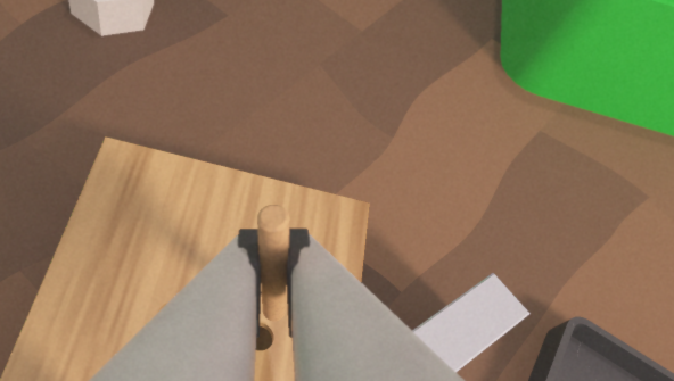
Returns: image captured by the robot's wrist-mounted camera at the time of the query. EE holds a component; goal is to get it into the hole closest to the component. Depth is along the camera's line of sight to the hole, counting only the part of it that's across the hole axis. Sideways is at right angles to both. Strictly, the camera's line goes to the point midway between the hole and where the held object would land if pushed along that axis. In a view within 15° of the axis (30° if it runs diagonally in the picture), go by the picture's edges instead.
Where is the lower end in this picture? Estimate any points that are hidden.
(274, 311)
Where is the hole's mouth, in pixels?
(259, 336)
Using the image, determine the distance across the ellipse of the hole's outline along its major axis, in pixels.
29 px
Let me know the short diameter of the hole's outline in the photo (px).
28 px
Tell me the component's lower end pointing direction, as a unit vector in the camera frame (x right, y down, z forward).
[0.04, 0.48, 0.88]
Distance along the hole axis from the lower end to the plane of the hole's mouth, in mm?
11.1 mm
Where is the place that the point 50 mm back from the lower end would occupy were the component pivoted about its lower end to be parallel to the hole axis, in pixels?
(320, 220)
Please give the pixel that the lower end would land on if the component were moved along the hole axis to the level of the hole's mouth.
(267, 324)
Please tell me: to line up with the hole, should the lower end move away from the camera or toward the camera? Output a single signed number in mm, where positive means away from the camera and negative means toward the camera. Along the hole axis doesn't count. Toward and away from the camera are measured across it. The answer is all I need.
-4.4
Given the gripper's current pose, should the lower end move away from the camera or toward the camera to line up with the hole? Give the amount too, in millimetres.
Toward, 4.4 mm
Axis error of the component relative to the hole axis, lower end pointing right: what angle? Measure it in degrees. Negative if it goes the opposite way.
10
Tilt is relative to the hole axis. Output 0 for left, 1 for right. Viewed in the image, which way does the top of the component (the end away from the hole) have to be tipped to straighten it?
1
